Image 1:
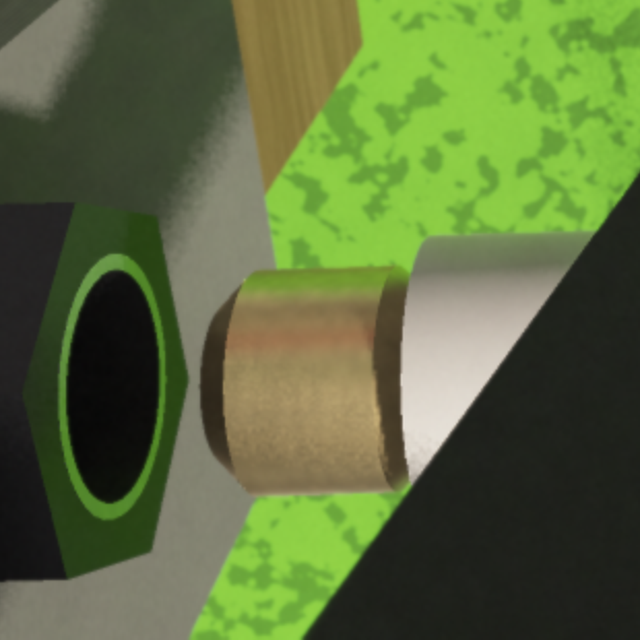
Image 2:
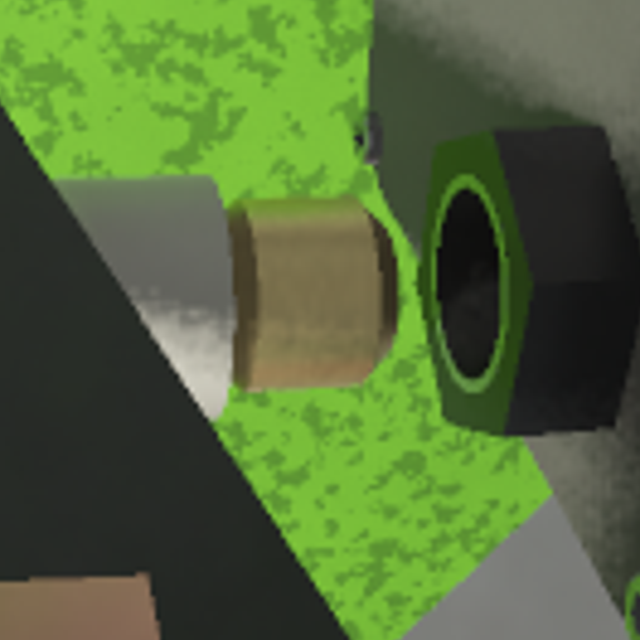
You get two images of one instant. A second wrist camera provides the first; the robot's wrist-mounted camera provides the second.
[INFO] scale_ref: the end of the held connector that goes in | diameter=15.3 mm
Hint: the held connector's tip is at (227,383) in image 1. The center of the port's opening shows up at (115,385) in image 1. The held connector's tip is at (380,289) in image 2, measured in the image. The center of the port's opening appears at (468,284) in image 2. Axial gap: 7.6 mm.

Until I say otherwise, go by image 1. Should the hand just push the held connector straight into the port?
Yes. It's lined up and straight, so push it straight in.
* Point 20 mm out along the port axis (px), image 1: (410,377)
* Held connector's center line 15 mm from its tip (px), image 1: (449,376)
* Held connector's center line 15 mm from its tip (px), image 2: (197,297)
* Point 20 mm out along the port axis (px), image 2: (230,295)
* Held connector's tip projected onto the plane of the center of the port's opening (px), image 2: (468,284)
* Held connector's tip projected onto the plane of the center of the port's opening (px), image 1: (114,386)

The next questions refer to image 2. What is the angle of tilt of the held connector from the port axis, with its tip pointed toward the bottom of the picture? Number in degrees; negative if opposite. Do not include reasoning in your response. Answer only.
0

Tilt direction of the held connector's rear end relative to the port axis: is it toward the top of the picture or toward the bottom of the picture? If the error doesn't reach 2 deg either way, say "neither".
neither
